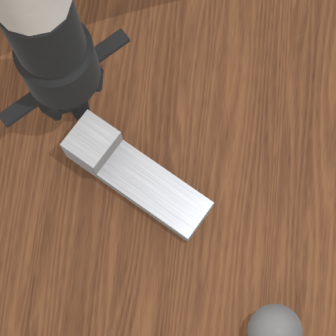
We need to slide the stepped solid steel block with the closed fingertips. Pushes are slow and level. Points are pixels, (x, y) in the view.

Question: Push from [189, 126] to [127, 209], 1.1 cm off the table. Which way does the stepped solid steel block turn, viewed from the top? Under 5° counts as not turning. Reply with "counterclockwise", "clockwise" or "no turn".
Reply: clockwise
